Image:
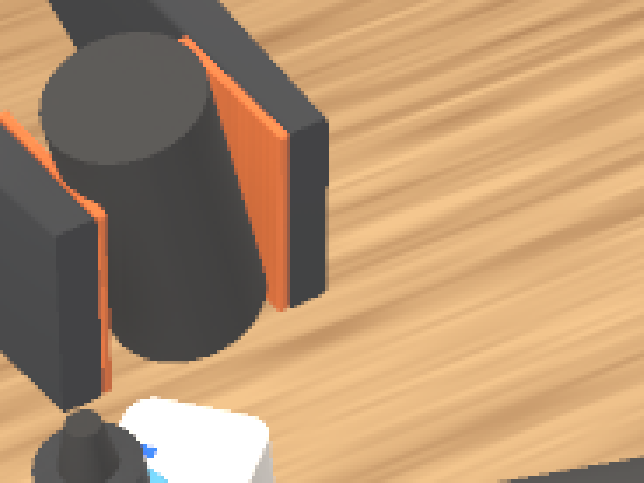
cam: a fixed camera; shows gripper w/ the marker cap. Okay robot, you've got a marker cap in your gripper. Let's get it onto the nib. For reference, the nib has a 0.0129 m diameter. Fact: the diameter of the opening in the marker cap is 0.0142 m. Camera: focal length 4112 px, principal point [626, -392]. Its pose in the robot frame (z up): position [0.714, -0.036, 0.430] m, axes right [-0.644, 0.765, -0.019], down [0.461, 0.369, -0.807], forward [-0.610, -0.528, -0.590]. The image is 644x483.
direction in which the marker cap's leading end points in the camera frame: [0.12, 0.73, 0.67]
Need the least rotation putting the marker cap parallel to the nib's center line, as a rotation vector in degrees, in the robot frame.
[0, -9, 0]
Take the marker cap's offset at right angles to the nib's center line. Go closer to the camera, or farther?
Closer.
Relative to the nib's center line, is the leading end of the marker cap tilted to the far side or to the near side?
far side
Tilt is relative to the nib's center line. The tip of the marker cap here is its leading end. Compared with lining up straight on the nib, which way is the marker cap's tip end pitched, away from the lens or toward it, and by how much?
Away from the lens, 5°
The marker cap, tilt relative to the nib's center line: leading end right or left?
right
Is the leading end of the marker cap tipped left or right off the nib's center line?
right
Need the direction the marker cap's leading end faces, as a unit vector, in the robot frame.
[-0.15, 0.01, -0.99]
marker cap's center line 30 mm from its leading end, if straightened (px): [162, 81]
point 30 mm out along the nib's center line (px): [53, 211]
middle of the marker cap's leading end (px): [187, 297]
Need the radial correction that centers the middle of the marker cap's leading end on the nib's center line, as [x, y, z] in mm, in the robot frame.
[13.5, -2.5, 0.0]
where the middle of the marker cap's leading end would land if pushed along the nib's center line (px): [194, 358]
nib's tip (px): [83, 423]
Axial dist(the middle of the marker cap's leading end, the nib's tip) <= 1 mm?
no
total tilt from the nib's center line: 9°
